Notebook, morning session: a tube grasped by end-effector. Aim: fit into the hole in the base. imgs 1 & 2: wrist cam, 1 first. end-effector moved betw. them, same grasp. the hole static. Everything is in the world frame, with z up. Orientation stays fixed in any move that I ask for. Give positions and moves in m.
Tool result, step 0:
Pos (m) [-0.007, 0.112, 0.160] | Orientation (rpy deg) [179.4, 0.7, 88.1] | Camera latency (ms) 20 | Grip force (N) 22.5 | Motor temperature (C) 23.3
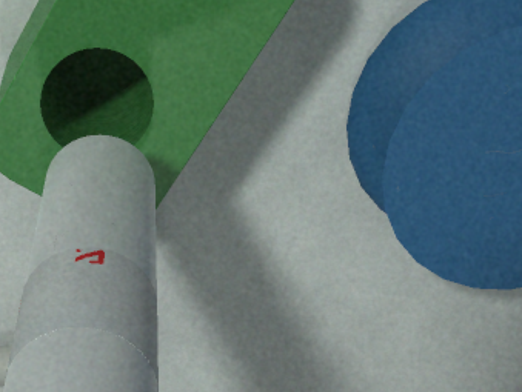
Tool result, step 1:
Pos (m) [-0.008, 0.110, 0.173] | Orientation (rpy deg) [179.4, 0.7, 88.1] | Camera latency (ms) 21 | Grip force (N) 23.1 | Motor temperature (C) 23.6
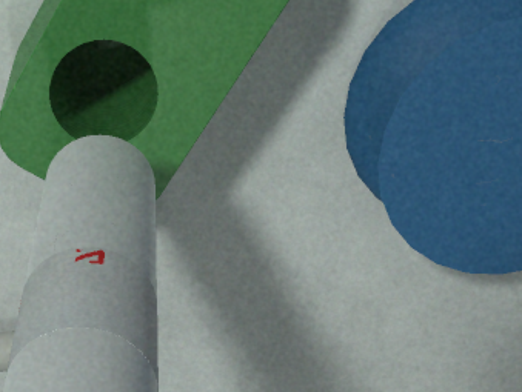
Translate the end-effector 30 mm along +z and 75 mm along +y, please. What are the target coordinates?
[-0.008, 0.185, 0.203]
